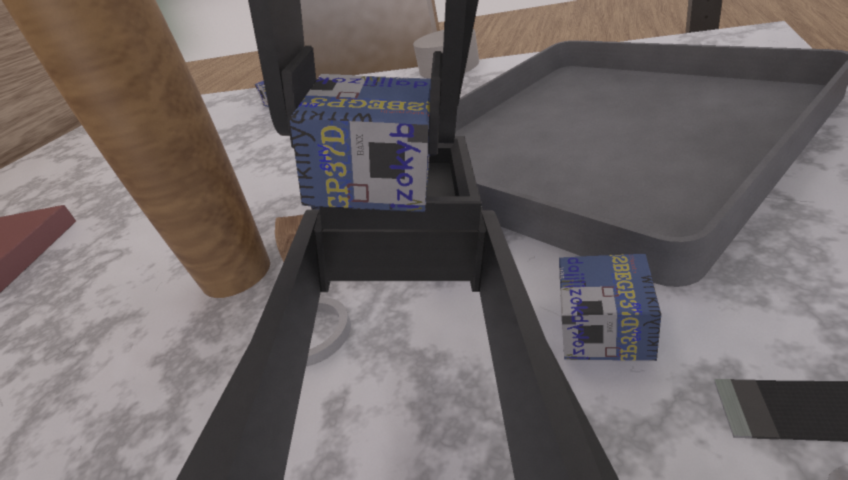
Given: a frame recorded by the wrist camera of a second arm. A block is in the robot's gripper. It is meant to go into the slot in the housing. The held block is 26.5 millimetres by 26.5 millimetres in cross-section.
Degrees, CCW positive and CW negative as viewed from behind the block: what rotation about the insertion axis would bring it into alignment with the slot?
5°
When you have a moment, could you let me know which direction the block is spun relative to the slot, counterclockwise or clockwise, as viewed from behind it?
Clockwise
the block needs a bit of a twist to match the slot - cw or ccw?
ccw
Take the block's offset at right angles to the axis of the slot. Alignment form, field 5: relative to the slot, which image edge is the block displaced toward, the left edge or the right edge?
Left edge
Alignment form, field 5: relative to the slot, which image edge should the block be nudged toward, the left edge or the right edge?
Right edge
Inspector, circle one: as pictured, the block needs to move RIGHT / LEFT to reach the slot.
Right
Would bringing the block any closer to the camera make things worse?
Yes
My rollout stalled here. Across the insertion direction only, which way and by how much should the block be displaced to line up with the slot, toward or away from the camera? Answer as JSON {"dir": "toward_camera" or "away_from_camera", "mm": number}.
{"dir": "away_from_camera", "mm": 9.2}
